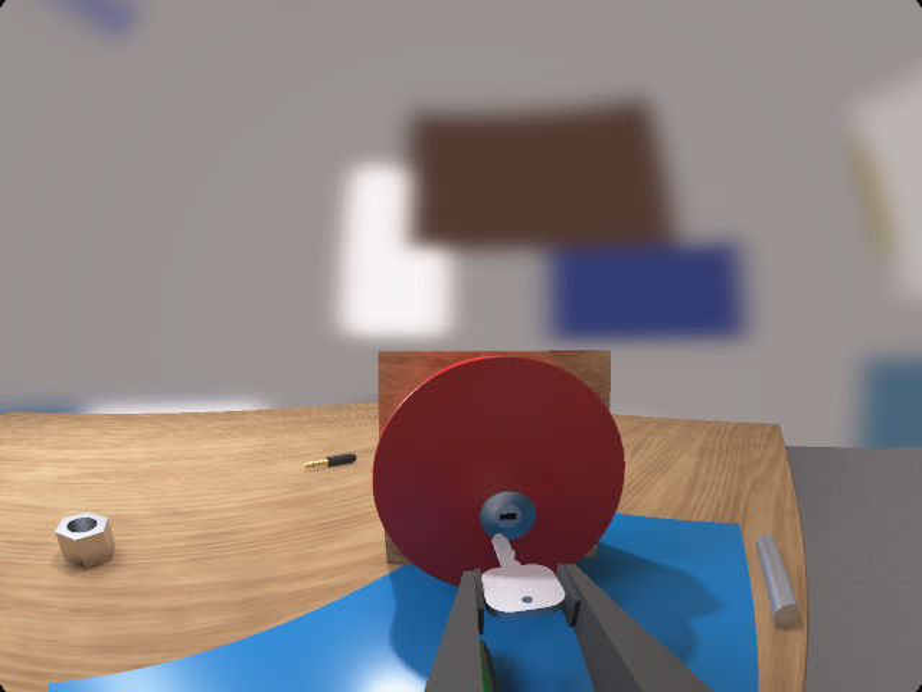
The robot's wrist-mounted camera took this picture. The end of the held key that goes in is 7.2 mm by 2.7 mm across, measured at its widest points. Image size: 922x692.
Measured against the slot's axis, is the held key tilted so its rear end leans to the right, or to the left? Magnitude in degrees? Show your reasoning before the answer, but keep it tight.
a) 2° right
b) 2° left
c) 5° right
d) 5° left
Tip at (498, 536)
50 mm back along its center line: (526, 600)
If it were straight, that would be at (512, 602)
The difference has a component of 13.2 px to the right
At about 2.95 px/mm, that's 13.2 / 2.95 = 4.5 mm
Its rear end leans asin(4.5 / 50) = 5° that way, so its tip points to the left
Answer: c
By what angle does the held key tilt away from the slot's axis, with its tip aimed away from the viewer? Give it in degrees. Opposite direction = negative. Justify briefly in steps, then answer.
If it were straight, the held key would be seen about 30° from end-on
It's seen about 31° from end-on
Its rear end leans 31 - 30 = 1° away from the viewer, so its tip points toward the viewer
Answer: -1
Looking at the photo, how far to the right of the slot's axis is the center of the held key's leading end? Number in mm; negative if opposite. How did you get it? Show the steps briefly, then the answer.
Tip at (498, 536), slot at (508, 516)
Gap along the axis ≈ 9.9 mm
Pushed straight in, it lands at (496, 526)
Its miss has a component of 13.4 px to the left
Scale that way ≈ 2.06 px/mm
Offset = 13.4 / 2.06 = 6.5 mm
Answer: -6.5
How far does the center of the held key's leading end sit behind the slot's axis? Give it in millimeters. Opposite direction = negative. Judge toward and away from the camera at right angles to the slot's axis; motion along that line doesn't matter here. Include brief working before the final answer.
Tip at (498, 536), slot at (508, 516)
Gap along the axis ≈ 9.9 mm
Pushed straight in, it lands at (496, 526)
Its miss has a component of 7.0 px away from the viewer
Scale that way ≈ 1.75 px/mm
Offset = 7.0 / 1.75 = 4.0 mm
Answer: 4.0
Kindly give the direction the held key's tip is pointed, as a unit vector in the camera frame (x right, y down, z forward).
[-0.09, 0.02, 1.00]
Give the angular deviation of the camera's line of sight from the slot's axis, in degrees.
27
